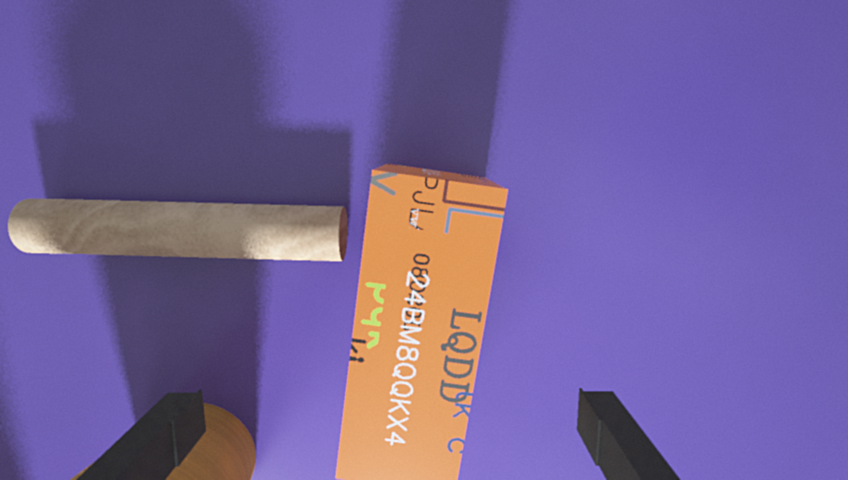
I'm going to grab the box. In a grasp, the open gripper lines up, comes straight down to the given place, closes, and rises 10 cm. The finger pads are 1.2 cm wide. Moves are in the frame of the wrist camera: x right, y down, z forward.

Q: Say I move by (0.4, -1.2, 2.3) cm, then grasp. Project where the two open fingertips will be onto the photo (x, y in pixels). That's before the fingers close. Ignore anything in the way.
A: (250, 345) and (566, 343)

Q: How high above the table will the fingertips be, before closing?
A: 6.1 cm

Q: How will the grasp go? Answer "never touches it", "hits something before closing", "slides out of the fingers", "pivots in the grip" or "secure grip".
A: never touches it

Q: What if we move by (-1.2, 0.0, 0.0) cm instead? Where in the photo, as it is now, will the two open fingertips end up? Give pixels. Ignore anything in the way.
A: (160, 410) and (533, 408)

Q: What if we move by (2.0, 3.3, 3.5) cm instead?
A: (309, 471) and (603, 471)

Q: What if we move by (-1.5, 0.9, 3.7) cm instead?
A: (209, 397) and (499, 396)

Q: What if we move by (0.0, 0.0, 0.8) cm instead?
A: (217, 400) and (568, 399)

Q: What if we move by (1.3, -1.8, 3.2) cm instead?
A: (286, 323) and (585, 322)

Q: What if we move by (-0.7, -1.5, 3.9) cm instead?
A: (236, 326) and (521, 325)

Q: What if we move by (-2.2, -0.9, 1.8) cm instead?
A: (159, 358) and (487, 357)

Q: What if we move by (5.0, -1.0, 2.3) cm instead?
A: (396, 352) and (713, 350)
